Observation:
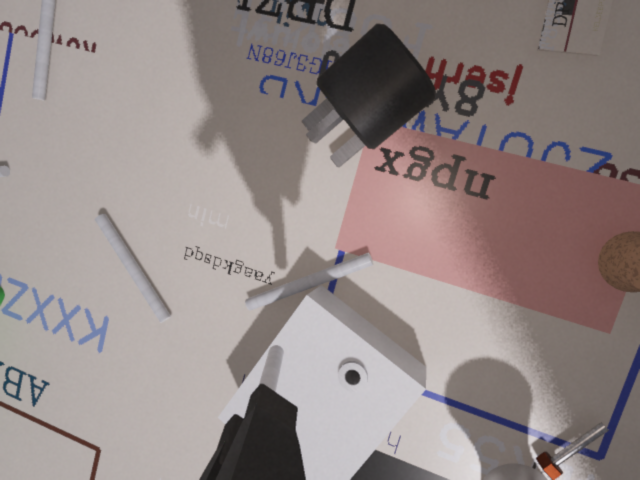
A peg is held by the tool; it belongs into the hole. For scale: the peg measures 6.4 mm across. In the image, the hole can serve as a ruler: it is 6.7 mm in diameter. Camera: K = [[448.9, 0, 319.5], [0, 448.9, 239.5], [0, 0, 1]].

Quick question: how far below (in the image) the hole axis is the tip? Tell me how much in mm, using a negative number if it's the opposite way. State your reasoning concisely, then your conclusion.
Tip at (276, 352), hole at (352, 377)
Gap along the axis ≈ 14.6 mm
Pushed straight in, it lands at (287, 342)
Its miss has a component of 29.8 px up in the image
Scale that way ≈ 2.23 px/mm
Offset = 29.8 / 2.23 = 13.4 mm
Answer: -13.4

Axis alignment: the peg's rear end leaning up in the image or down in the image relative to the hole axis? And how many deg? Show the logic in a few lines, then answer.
Tip at (276, 352)
20 mm back along its center line: (270, 375)
If it were straight, that would be at (258, 369)
The difference has a component of 5.5 px down in the image
At about 2.63 px/mm, that's 5.5 / 2.63 = 2.1 mm
Its rear end leans asin(2.1 / 20) = 6° that way, so its tip points up in the image
Answer: Down, 6°

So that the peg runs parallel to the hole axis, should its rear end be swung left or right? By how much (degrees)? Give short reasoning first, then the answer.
Tip at (276, 352)
20 mm back along its center line: (270, 375)
If it were straight, that would be at (258, 369)
The difference has a component of 11.7 px right
At about 2.55 px/mm, that's 11.7 / 2.55 = 4.6 mm
Its rear end leans asin(4.6 / 20) = 13° that way, so its tip points left
Answer: Left, 13°

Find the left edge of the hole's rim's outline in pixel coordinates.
(344, 376)

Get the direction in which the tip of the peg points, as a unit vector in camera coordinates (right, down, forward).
[0.01, -0.18, 0.98]

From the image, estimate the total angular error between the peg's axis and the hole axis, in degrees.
15°
